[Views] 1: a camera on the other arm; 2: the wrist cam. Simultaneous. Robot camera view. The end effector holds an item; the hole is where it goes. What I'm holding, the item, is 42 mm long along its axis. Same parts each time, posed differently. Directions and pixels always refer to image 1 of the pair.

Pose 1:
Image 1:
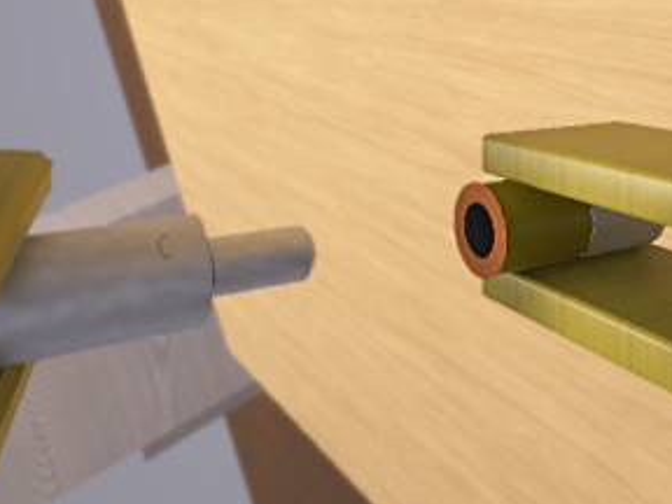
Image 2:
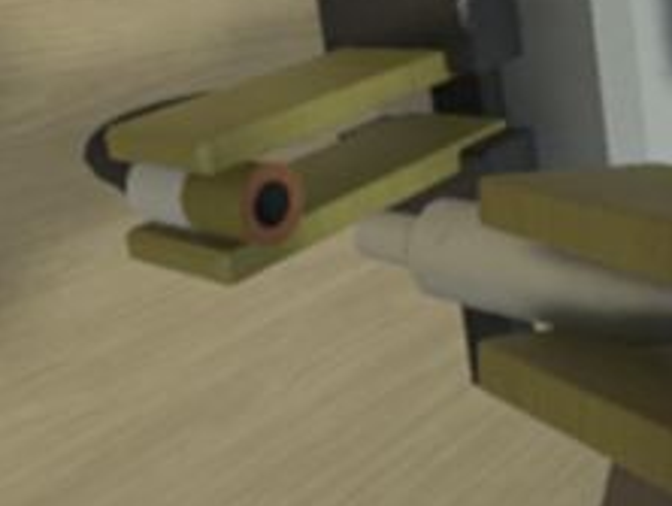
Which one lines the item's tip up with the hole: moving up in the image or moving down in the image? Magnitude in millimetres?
Down, 0.7 mm

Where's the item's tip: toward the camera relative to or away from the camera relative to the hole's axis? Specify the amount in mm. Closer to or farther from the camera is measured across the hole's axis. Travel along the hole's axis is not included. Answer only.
Away, 2.4 mm
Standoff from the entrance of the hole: 18.8 mm

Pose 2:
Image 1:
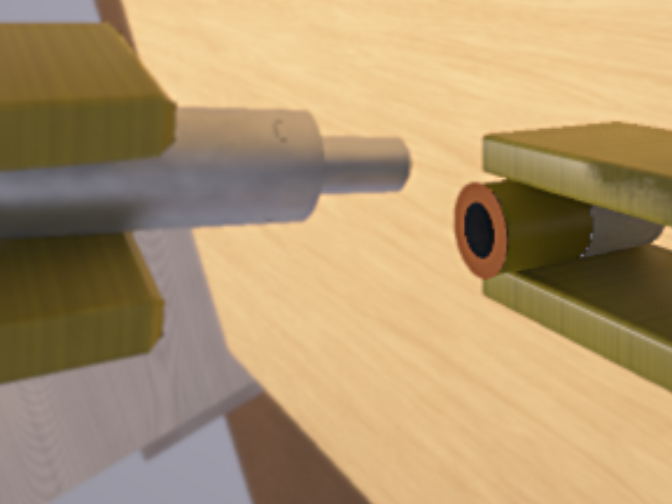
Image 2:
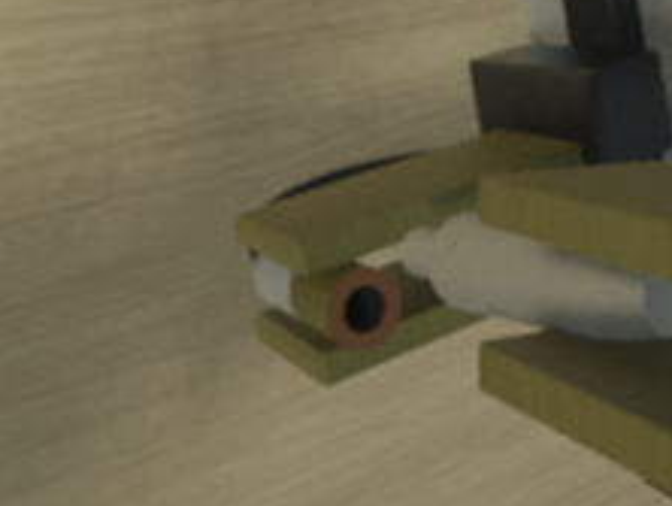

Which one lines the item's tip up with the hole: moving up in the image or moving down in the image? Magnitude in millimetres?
Down, 7.7 mm

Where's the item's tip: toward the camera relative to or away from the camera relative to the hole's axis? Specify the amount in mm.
Toward, 5.1 mm
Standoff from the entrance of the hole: 11.1 mm

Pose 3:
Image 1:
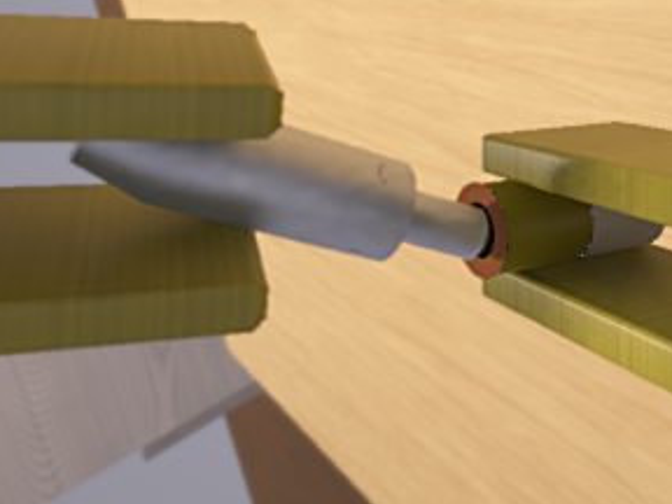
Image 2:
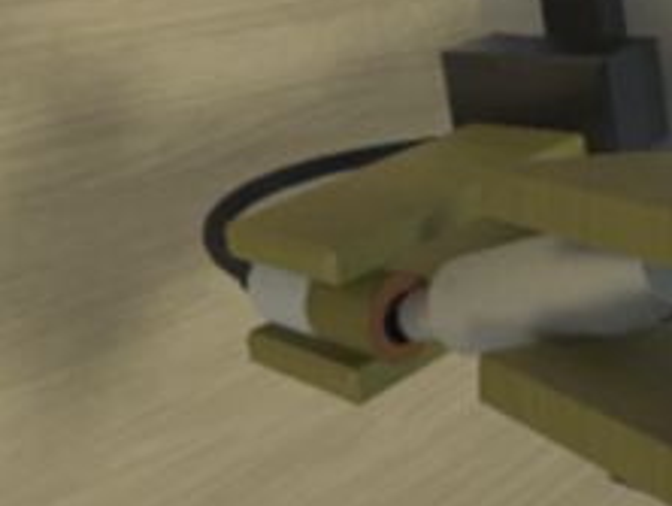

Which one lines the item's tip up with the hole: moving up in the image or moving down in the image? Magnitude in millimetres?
Up, 0.6 mm

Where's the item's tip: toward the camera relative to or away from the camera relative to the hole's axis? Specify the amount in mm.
Toward, 1.1 mm
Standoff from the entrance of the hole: 0.8 mm

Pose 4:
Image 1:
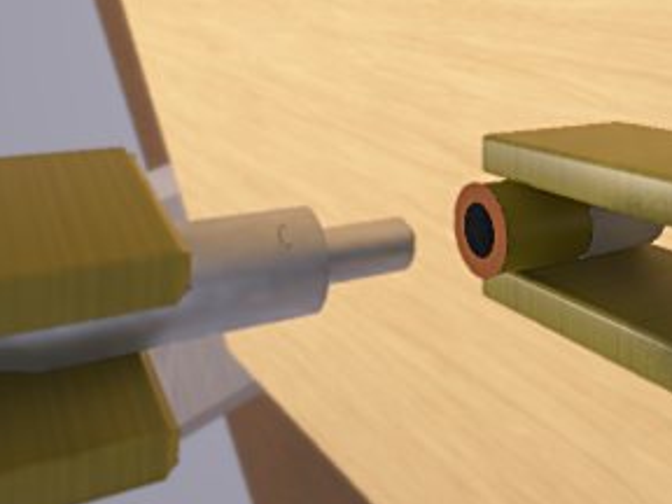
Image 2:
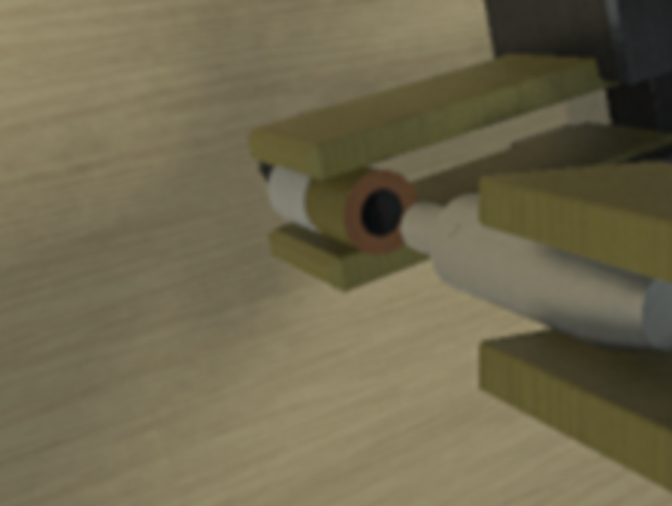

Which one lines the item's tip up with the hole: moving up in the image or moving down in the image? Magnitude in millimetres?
0.0 mm

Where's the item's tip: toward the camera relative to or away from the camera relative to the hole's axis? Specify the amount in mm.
0.0 mm
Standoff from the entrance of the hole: 8.9 mm

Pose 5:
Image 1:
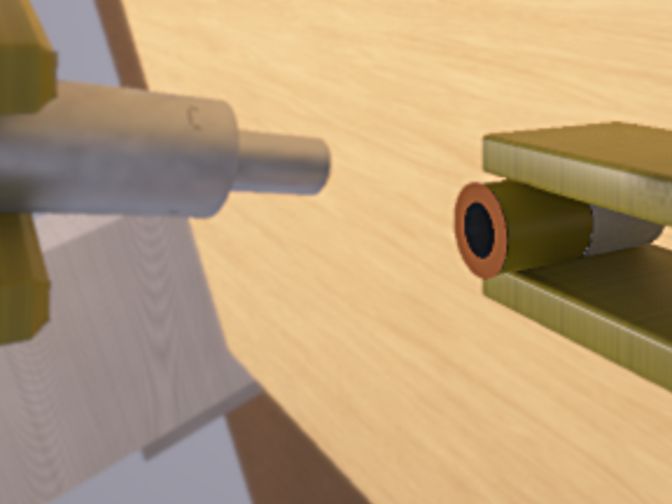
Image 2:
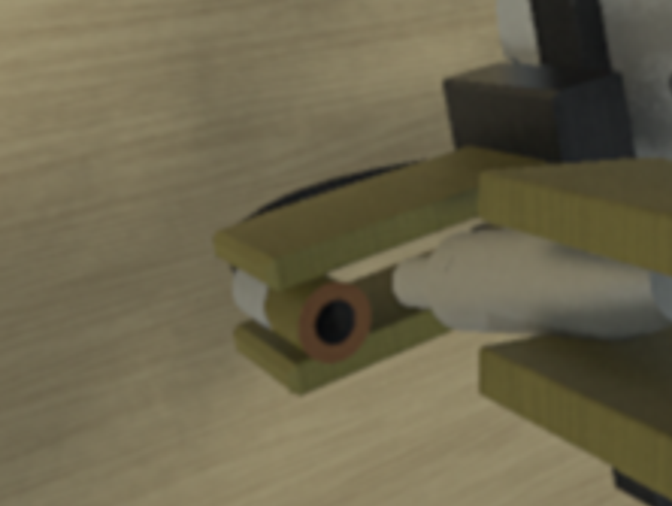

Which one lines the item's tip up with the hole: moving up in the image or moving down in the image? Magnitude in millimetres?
Down, 8.4 mm

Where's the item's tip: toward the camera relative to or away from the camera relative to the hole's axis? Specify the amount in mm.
Toward, 4.2 mm
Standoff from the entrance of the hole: 19.3 mm
